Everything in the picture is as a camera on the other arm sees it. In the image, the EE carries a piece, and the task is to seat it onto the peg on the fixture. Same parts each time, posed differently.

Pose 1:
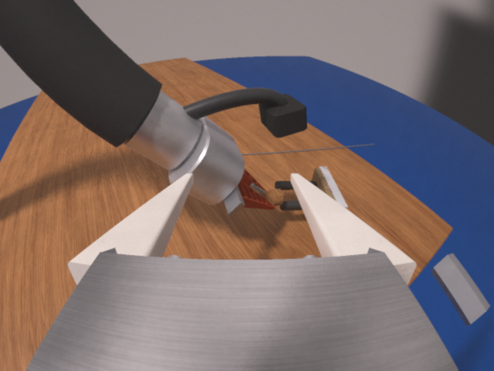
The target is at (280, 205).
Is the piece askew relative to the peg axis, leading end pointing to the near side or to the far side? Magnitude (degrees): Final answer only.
Far side, 13 degrees
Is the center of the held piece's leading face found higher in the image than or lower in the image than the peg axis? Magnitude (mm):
Higher, 9.9 mm
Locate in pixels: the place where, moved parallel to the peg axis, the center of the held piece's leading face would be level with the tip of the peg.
(282, 197)

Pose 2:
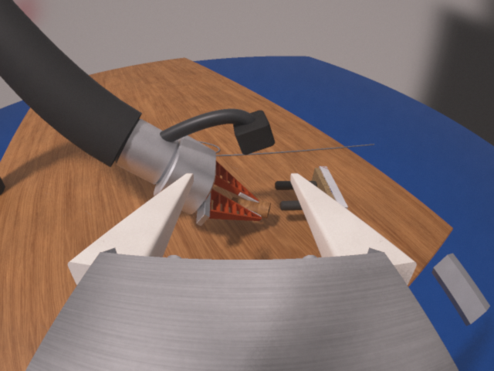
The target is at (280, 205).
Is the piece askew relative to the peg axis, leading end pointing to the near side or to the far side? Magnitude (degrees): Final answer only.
Near side, 15 degrees
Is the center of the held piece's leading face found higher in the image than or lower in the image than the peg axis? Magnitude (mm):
Lower, 5.4 mm
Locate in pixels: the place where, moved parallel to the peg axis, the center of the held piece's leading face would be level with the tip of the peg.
(280, 210)

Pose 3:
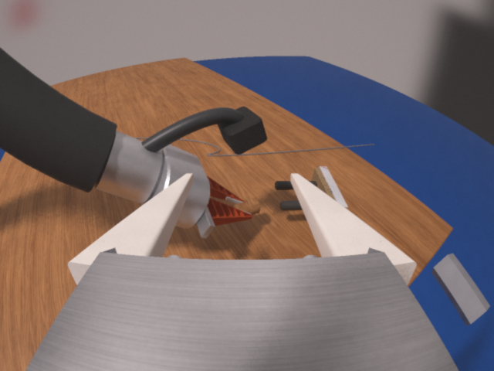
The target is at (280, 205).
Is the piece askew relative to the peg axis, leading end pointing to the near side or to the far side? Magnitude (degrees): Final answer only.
Far side, 12 degrees
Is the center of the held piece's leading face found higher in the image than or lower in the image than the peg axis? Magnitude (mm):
Higher, 1.4 mm
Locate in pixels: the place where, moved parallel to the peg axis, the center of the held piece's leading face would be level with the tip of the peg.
(280, 204)

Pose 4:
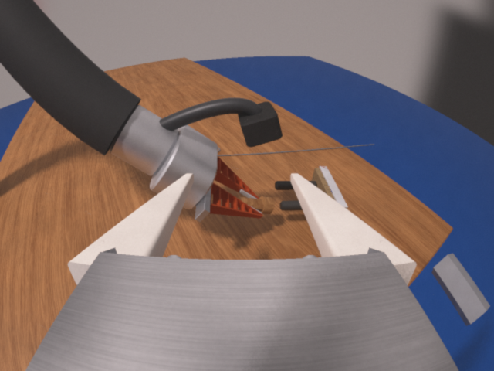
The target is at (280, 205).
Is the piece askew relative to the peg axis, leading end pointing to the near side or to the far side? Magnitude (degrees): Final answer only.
Far side, 19 degrees
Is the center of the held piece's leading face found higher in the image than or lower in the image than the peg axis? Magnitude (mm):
Higher, 0.1 mm
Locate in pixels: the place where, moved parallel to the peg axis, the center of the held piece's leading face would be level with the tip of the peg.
(281, 205)

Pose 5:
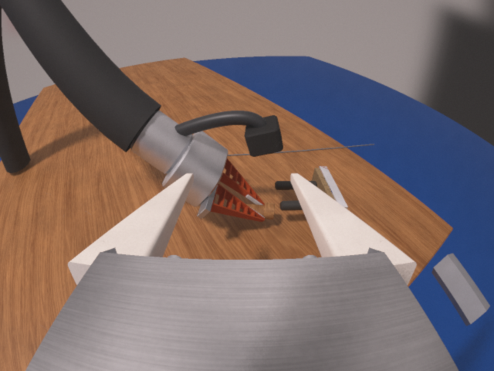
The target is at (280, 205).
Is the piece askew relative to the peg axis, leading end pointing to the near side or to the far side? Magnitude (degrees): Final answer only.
Near side, 7 degrees
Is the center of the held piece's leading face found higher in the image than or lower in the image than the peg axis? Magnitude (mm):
Lower, 6.6 mm
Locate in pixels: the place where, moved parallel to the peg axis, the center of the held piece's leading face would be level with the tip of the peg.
(279, 211)

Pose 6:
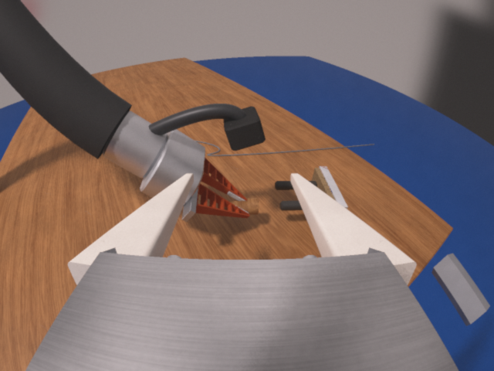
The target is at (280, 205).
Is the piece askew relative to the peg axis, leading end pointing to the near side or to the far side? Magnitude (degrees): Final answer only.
0 degrees
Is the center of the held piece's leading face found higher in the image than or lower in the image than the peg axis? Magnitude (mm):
0.0 mm
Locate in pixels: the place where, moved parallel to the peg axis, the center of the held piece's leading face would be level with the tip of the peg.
(280, 205)

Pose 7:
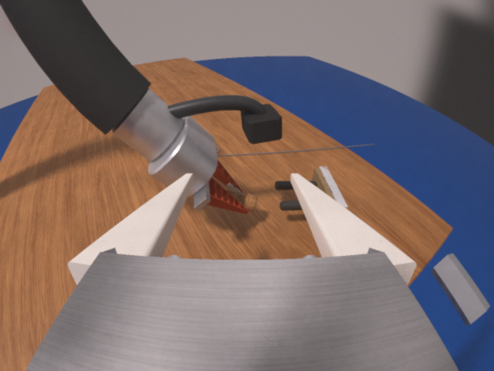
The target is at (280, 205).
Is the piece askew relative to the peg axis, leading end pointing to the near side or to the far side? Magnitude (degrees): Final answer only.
Near side, 9 degrees
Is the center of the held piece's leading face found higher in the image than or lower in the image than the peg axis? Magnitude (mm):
Higher, 2.3 mm
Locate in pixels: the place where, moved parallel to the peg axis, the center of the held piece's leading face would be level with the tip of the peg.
(280, 203)

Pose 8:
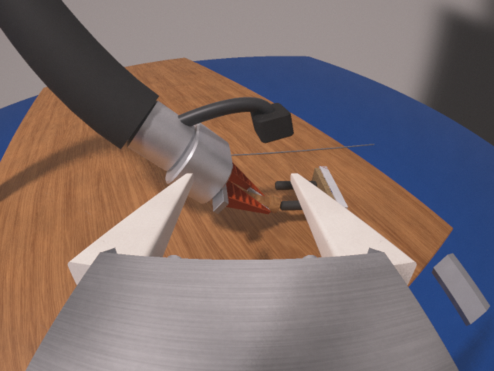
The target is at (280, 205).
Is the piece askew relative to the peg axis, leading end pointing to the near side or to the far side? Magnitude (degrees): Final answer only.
Far side, 8 degrees
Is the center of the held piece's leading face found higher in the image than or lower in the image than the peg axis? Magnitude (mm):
Higher, 0.3 mm
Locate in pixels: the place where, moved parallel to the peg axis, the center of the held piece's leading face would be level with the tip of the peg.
(280, 205)
